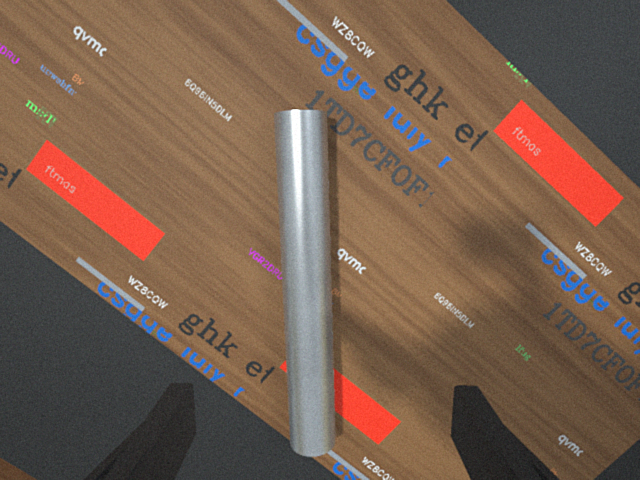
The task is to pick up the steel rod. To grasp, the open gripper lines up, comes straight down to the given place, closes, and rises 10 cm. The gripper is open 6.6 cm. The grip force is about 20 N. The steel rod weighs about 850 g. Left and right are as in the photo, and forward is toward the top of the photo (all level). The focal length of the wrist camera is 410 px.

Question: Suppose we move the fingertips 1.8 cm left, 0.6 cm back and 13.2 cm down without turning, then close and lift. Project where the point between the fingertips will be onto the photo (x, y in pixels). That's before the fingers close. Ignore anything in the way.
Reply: (292, 282)

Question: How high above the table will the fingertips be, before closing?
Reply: 0.4 cm

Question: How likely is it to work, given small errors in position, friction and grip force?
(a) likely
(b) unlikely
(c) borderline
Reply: a

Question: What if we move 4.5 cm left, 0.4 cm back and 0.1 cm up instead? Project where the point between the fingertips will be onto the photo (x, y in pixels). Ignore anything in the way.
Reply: (147, 425)

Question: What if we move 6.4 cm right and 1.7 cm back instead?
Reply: (565, 470)

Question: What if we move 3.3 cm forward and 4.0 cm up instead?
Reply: (322, 368)

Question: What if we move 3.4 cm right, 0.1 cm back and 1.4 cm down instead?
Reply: (442, 385)

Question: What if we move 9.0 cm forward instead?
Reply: (323, 36)

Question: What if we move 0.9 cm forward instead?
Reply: (323, 378)
